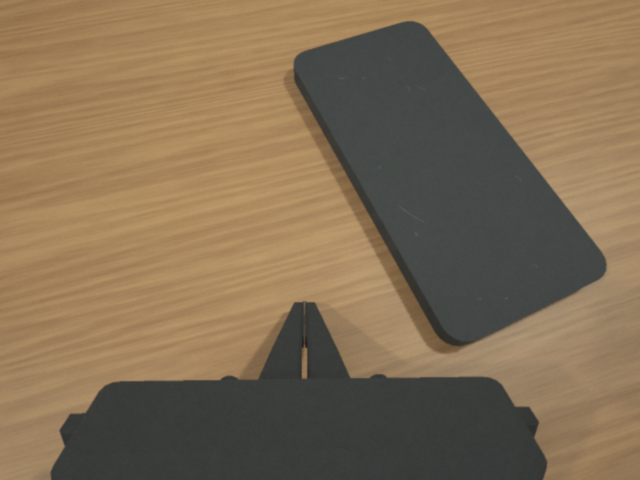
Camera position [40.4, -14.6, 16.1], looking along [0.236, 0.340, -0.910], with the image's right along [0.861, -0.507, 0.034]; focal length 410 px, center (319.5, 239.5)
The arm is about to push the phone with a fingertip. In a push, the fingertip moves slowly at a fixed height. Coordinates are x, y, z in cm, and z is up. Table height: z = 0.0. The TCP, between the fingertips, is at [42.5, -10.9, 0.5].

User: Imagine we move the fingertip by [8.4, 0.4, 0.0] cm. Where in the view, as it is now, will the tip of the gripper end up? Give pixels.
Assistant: [466, 205]

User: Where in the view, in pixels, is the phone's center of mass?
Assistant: [430, 157]

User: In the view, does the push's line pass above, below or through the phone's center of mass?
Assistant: Below it

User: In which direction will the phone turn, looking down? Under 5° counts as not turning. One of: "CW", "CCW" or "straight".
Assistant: CCW

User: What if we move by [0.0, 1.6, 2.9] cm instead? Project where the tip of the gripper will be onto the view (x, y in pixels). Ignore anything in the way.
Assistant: [280, 243]

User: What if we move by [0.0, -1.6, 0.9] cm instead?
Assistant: [327, 338]
